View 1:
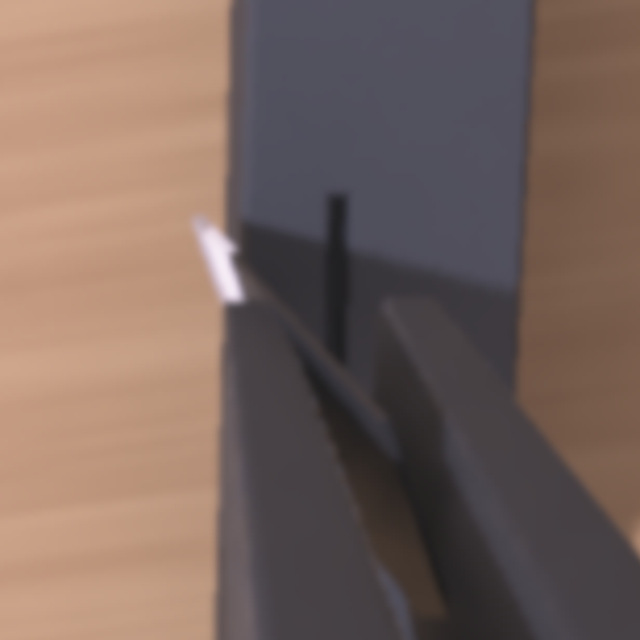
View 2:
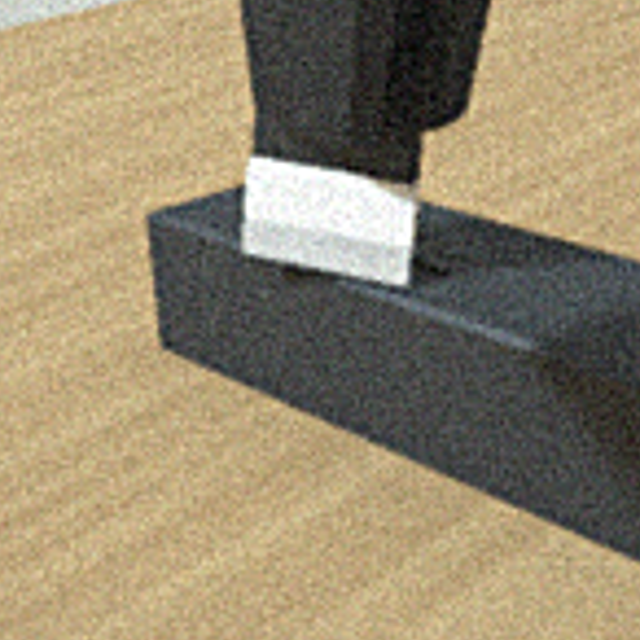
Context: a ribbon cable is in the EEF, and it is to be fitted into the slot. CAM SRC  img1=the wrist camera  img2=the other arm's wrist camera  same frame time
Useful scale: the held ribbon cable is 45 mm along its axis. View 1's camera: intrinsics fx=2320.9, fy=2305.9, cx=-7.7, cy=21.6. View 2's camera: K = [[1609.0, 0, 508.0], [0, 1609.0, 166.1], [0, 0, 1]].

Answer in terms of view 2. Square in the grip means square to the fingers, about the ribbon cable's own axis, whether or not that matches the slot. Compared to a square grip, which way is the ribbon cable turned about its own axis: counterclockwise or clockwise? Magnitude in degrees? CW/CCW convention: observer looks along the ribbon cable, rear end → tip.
20° counterclockwise
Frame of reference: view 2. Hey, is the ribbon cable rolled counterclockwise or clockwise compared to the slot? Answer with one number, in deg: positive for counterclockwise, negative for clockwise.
20
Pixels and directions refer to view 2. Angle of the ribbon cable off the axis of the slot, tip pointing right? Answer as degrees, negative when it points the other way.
-9
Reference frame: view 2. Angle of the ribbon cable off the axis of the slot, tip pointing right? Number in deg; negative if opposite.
-9
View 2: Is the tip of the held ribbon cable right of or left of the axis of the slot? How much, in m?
0.0066 m left
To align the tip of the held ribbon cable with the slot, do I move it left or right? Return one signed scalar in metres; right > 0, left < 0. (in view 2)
0.0066
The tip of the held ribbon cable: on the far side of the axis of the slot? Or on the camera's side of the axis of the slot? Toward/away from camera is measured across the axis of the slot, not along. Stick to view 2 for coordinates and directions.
camera's side
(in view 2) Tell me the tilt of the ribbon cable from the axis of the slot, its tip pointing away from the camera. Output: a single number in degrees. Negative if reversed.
-7
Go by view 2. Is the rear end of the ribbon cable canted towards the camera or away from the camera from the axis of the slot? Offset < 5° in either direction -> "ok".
away
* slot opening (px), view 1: (336,311)
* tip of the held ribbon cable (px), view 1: (232,317)
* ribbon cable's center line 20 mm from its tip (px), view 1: (306,405)
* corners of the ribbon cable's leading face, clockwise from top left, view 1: (191,217), (201,213), (273,415), (263,419)
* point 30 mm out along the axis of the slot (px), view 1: (389,446)
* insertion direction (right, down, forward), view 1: [0.02, -0.20, 0.98]
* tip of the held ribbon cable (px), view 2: (324,268)
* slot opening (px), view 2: (387,253)
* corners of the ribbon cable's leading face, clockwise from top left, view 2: (242,252), (247,250), (410,285), (406,286)
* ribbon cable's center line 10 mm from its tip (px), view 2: (332,171)
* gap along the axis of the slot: 0.0010 m
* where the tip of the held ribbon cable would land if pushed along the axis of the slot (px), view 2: (325,277)
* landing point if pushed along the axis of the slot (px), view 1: (232,314)
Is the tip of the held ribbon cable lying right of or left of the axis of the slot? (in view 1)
left
